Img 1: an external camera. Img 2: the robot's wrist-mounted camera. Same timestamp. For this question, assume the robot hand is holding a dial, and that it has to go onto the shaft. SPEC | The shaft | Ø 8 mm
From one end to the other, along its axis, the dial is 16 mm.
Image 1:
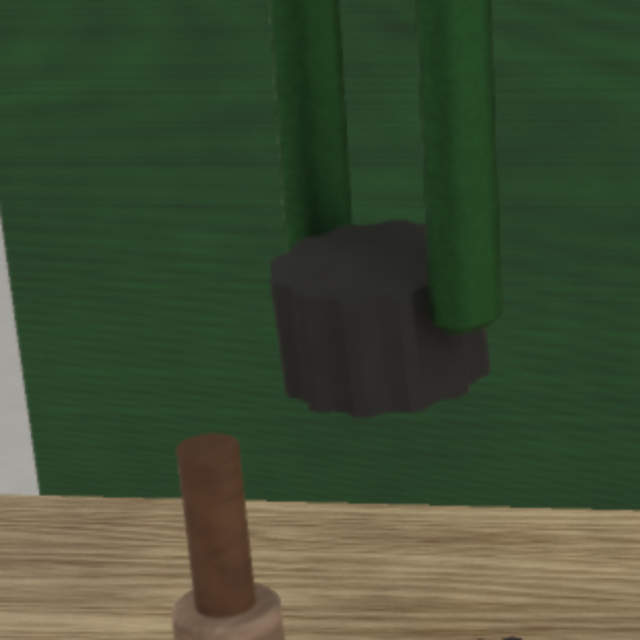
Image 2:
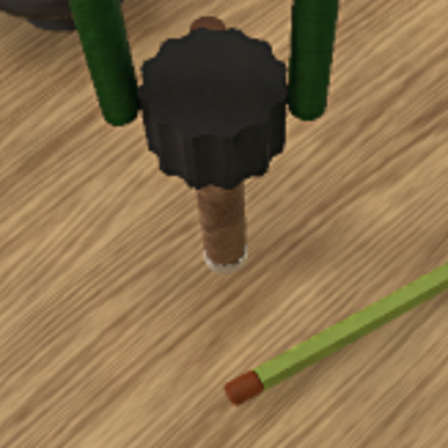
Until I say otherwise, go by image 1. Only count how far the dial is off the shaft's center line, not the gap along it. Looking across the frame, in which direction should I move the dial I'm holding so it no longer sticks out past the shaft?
To the left.
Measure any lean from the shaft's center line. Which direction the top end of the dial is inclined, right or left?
It is inclined to the left.
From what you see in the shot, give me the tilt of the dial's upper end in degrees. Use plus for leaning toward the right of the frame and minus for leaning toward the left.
-2°
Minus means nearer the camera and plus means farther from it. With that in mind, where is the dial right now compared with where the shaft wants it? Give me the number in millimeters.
+16.8 mm
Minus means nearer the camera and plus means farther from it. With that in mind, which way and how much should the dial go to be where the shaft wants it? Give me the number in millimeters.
-16.8 mm
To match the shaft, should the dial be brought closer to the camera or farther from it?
Closer
